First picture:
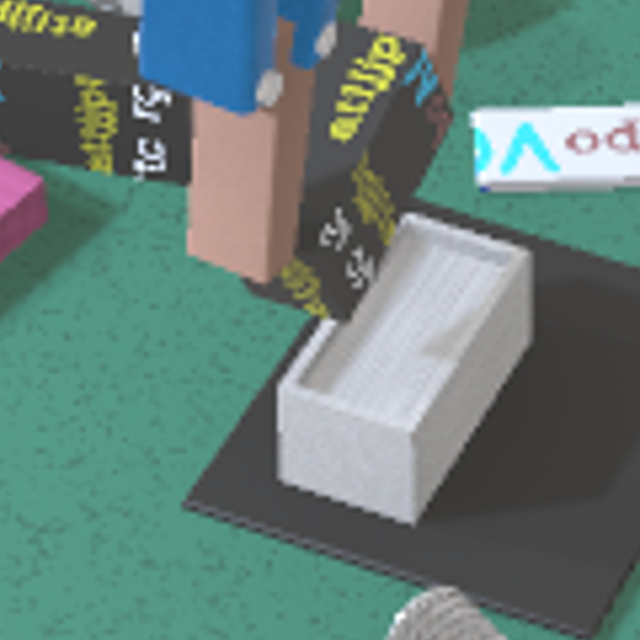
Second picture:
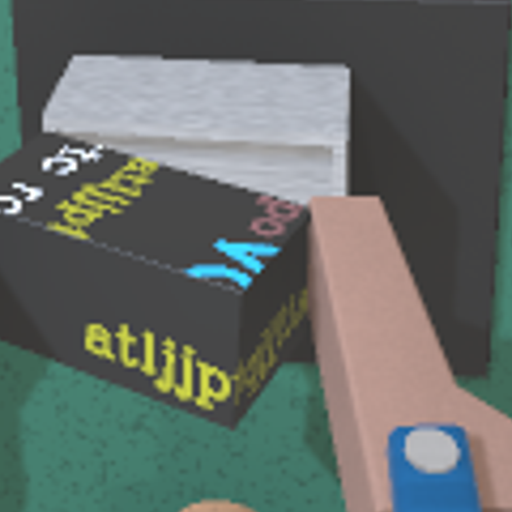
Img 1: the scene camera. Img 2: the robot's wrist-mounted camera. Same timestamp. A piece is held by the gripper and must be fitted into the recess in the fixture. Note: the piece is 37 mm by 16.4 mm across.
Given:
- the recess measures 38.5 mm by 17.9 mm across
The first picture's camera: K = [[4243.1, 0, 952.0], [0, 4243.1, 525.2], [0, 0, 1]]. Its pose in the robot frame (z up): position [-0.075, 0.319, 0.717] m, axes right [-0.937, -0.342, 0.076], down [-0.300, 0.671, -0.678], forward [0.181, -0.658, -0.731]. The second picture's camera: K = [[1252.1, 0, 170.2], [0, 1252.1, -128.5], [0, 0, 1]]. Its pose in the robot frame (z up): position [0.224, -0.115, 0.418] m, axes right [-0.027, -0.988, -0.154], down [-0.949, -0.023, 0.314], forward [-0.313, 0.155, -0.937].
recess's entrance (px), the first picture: (405, 318)

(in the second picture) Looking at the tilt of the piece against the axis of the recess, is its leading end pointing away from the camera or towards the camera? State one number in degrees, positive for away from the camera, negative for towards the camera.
1

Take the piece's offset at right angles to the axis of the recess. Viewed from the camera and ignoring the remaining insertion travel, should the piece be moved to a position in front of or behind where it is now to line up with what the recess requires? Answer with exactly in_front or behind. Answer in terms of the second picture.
behind

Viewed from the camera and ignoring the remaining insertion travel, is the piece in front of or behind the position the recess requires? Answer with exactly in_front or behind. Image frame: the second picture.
in_front
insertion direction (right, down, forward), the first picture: [-0.08, 0.68, 0.73]
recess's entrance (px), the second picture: (193, 194)
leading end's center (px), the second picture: (170, 227)
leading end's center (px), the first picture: (353, 205)
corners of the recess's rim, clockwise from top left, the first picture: (405, 221), (513, 255), (405, 420), (294, 384)
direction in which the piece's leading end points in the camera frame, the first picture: [0.13, 0.45, 0.88]

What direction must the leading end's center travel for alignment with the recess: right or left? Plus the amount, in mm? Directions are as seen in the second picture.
right, 1.8 mm

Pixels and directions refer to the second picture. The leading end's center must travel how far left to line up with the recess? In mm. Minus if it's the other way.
-1.8
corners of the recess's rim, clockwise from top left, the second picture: (55, 130), (332, 146), (330, 259), (62, 240)

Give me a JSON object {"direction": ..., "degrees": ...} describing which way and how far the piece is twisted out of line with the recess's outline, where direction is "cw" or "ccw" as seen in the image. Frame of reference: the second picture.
{"direction": "cw", "degrees": 2}

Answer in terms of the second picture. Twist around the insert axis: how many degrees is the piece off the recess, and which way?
2°, clockwise
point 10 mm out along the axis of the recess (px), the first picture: (404, 270)
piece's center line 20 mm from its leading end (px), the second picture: (85, 307)
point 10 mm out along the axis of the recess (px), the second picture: (182, 236)
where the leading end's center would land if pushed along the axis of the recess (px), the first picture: (356, 302)

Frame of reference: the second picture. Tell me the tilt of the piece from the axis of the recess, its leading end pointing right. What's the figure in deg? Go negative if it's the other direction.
20

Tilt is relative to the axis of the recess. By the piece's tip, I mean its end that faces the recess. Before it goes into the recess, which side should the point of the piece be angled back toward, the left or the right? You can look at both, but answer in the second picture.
It should be angled back toward the left.
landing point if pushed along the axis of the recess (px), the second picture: (192, 144)
